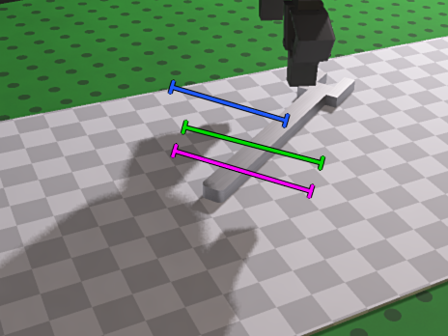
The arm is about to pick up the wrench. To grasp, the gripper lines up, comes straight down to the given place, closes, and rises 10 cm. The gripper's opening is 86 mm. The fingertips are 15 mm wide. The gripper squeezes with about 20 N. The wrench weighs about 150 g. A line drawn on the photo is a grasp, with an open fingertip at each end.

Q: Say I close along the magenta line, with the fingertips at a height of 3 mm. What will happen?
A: It's held firmly, and lifts cleanly.
